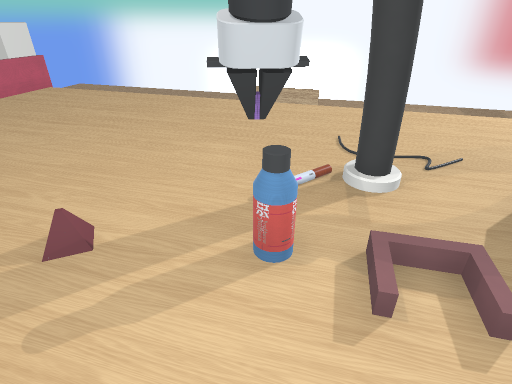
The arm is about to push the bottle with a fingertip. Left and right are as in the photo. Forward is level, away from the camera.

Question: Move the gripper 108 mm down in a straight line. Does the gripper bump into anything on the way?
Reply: Yes
